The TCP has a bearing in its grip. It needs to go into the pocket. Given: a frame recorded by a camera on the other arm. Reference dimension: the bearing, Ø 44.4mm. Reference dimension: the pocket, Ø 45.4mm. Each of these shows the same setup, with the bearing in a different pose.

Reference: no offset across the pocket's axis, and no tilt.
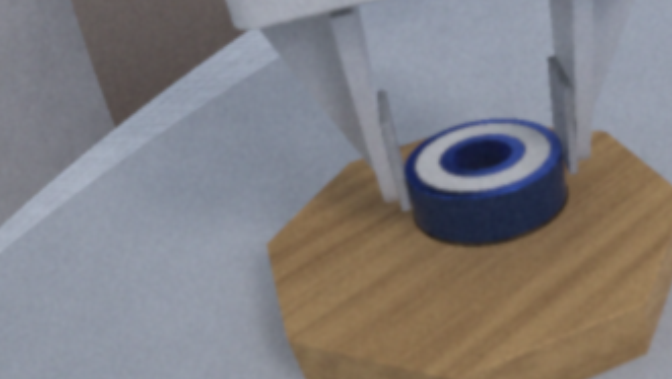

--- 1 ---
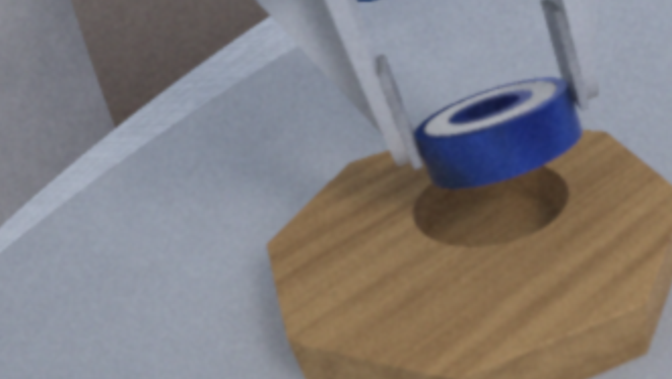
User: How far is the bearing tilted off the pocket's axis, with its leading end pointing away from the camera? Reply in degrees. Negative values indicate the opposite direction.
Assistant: -11
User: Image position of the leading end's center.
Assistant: (505, 152)

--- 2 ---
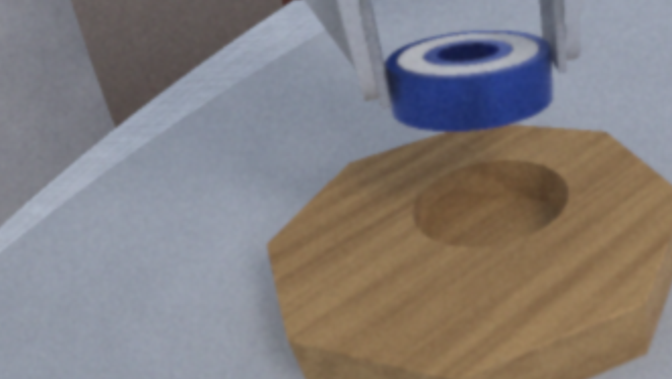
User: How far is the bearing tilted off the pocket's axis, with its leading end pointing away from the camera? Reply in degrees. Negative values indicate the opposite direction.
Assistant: -4
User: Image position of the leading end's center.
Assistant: (472, 100)

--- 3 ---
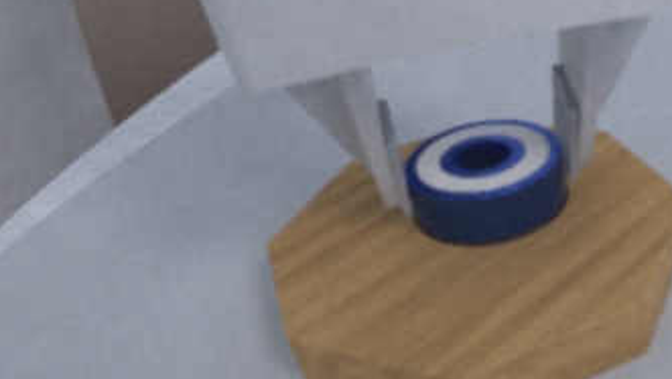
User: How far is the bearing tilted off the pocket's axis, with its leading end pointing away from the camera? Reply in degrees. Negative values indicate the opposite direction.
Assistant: 0
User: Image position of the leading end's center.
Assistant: (489, 197)

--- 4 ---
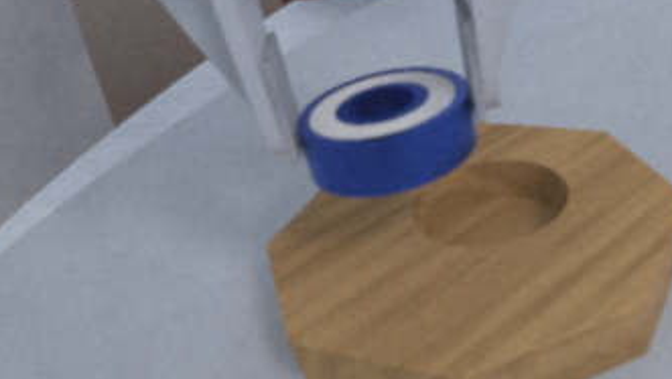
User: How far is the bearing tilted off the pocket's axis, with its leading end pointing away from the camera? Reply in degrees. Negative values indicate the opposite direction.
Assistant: 0
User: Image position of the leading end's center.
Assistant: (392, 150)

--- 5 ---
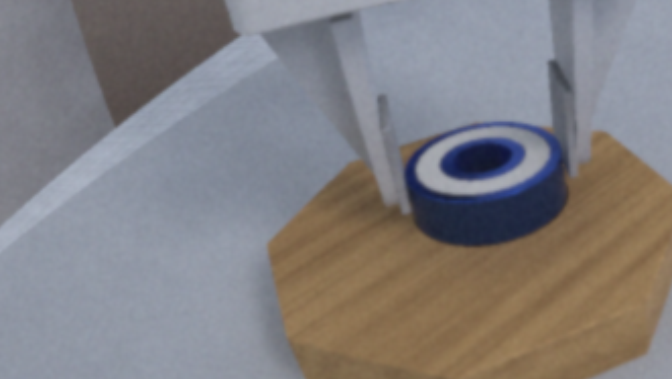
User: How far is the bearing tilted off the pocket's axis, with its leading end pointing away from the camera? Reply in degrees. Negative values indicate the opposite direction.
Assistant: 0
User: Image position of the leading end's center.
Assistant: (489, 199)

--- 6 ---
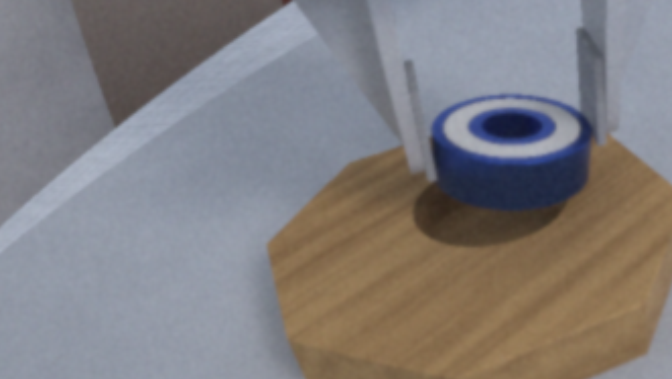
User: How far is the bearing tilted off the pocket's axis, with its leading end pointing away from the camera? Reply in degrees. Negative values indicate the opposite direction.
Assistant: 0
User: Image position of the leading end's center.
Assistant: (511, 169)

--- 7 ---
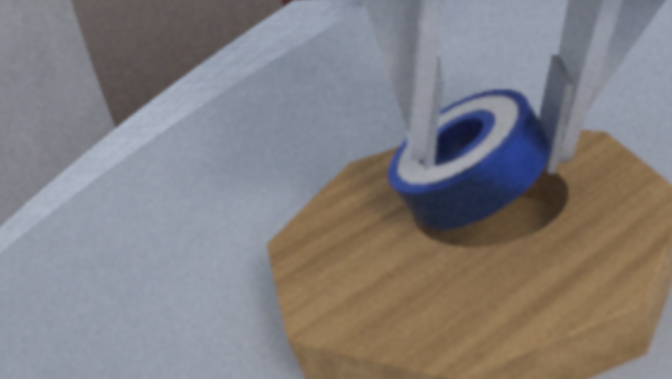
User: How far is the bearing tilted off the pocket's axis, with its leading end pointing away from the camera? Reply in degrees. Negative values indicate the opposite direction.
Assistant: 1
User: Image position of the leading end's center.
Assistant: (479, 174)
